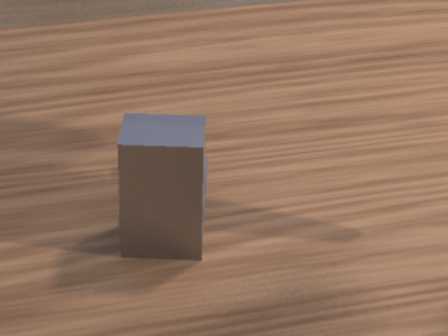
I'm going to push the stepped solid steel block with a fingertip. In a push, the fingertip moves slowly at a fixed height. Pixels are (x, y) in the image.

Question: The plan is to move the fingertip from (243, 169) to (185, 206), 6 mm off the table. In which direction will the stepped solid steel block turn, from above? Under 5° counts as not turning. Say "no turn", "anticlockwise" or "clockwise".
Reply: anticlockwise
